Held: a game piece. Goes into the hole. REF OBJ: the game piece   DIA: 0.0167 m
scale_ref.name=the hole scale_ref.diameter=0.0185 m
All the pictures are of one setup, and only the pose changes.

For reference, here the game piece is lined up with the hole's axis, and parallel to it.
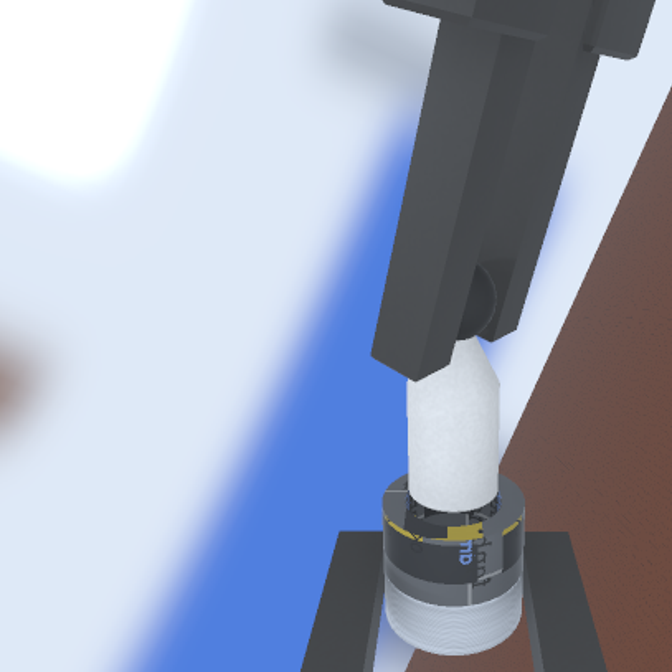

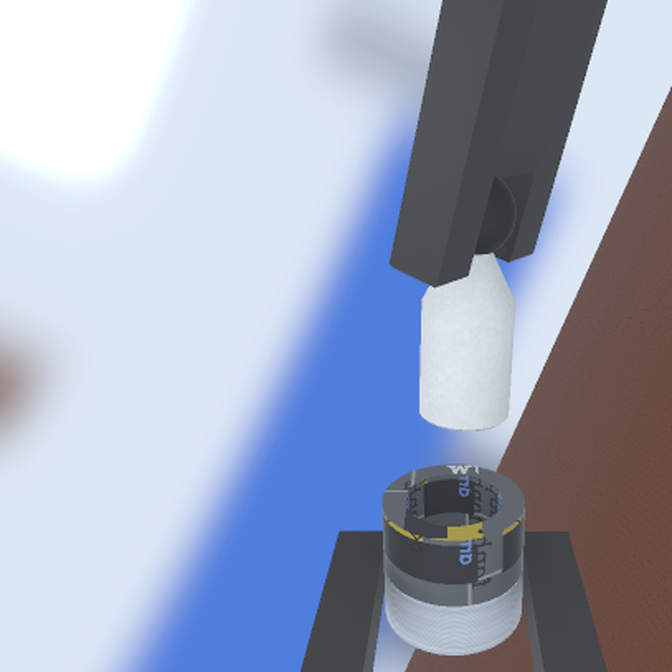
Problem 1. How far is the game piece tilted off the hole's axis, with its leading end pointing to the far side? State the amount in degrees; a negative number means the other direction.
0
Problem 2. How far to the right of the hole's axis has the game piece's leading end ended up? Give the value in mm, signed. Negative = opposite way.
1.9
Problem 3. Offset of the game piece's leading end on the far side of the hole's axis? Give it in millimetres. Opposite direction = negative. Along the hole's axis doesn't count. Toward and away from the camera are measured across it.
3.0
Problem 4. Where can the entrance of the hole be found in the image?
(453, 498)
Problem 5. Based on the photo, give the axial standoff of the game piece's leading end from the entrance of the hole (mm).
16.3 mm

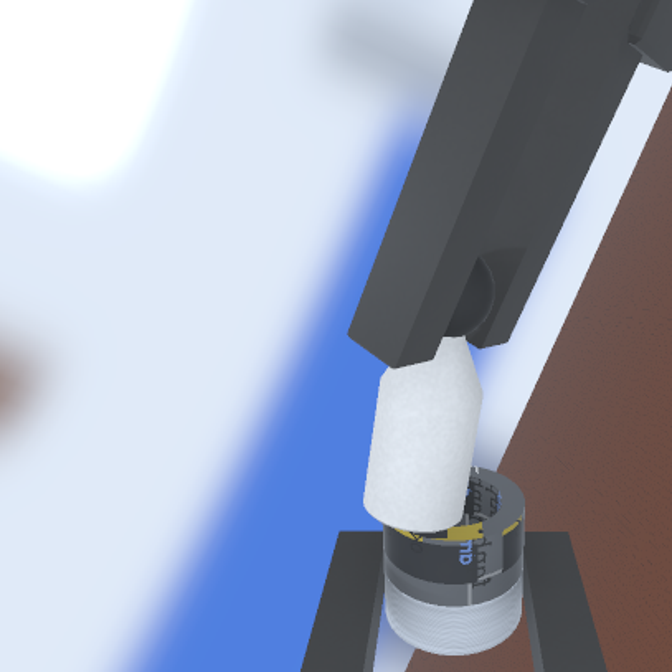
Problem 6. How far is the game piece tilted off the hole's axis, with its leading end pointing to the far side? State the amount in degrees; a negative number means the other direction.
-5
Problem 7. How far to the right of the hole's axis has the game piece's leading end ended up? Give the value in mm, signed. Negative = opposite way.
-7.2
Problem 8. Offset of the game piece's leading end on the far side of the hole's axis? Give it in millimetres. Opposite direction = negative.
-13.7
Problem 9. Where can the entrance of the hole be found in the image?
(453, 498)
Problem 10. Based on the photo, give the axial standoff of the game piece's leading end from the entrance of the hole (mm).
6.5 mm
